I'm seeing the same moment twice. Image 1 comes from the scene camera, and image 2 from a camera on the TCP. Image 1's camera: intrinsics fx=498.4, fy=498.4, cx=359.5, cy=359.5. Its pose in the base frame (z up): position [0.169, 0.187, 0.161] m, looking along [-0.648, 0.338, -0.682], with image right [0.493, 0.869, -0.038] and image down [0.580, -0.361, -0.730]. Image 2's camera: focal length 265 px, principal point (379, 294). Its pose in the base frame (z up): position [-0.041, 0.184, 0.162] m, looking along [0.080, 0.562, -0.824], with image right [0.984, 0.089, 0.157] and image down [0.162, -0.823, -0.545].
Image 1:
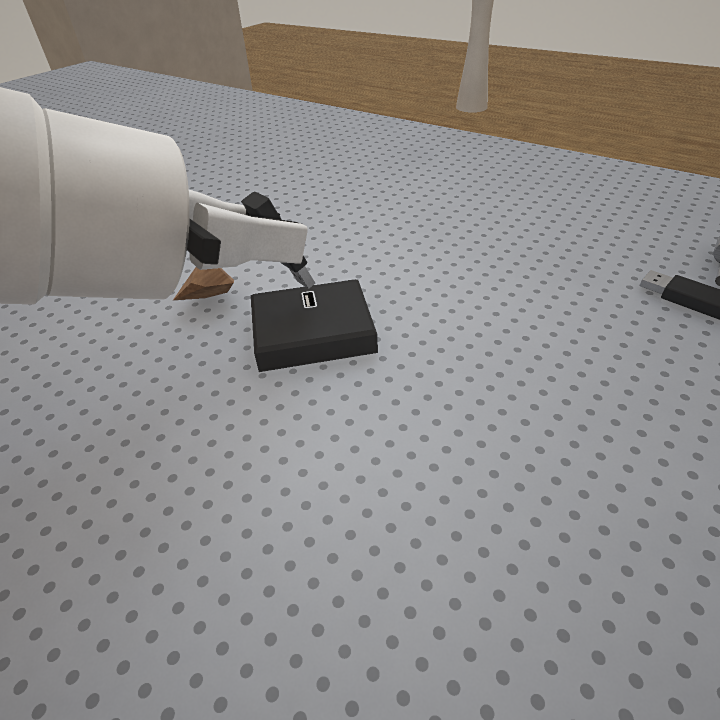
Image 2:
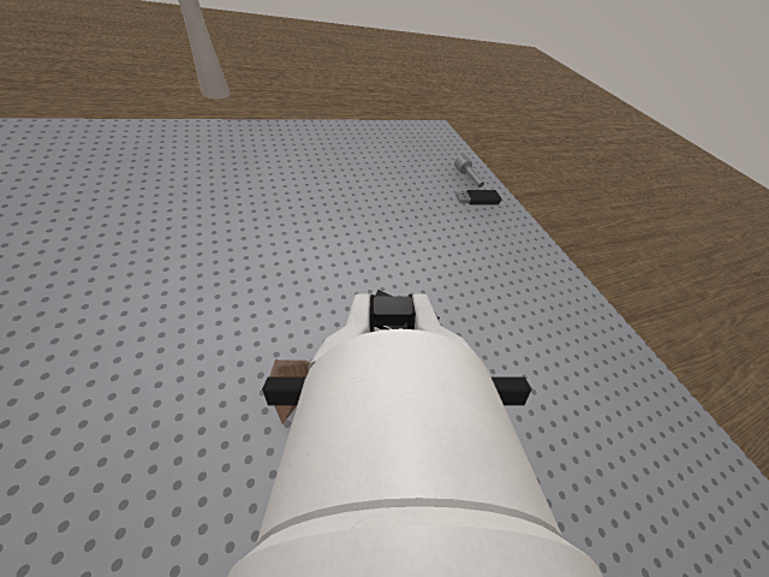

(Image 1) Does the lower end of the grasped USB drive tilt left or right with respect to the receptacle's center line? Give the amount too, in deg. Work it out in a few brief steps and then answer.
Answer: Lower end at (306, 282)
30 mm back along its center line: (274, 232)
If it were straight, that would be at (298, 225)
The difference has a component of 24.6 px left
At about 2.29 px/mm, that's 24.6 / 2.29 = 10.7 mm
Its top leans asin(10.7 / 30) = 21° that way, so its lower end points right
Answer: Right, 21 deg
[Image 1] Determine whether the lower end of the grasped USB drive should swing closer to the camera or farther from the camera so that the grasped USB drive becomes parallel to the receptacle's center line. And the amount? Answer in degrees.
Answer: Closer, 1 deg
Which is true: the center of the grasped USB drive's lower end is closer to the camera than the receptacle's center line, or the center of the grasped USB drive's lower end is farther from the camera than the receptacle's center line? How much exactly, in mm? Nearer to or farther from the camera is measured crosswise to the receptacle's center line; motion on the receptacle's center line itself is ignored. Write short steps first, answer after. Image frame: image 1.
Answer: Image 1: lower end at (306, 282), receptacle at (309, 299)
Image 2: lower end at (389, 322), receptacle at (380, 328)
Let g be the gap along the axis, d the offset away from image 1's camera, and s the offset to the right in image 1
s ≈ -0.3 mm
In image 1 it looks 8.2 mm out along the axis: 0.81 g + 0.58 d = 8.2
In image 2 it looks 3.2 mm across the axis (right is positive): -0.99 d + 0.13 s = 3.2
Solving: g = 12.5 mm, d = -3.3 mm
Answer: Closer, 3.3 mm
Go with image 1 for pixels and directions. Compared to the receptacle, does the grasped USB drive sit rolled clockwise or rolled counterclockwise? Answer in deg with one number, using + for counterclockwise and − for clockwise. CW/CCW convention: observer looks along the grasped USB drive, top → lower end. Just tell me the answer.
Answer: 25
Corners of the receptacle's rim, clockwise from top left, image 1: (302, 293), (312, 291), (315, 305), (305, 307)
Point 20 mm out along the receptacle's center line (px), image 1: (304, 265)
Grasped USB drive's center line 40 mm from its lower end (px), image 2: (392, 308)
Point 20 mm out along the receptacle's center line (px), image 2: (386, 313)
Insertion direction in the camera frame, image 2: [-0.16, 0.55, 0.82]
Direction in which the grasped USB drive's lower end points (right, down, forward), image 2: [0.00, 0.25, 0.97]
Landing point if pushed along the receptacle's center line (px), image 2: (385, 331)
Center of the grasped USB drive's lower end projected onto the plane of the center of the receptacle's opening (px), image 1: (309, 303)
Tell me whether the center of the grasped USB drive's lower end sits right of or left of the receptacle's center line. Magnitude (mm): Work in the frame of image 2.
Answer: Right, 3.2 mm
